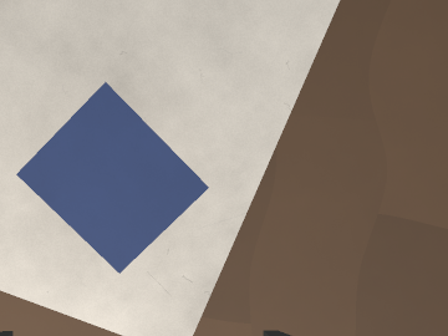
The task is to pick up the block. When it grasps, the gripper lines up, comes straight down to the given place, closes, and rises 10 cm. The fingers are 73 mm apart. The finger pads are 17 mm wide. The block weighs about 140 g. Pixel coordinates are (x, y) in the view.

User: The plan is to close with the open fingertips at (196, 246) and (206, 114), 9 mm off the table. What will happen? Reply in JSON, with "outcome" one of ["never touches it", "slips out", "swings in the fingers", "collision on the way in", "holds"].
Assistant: {"outcome": "slips out"}
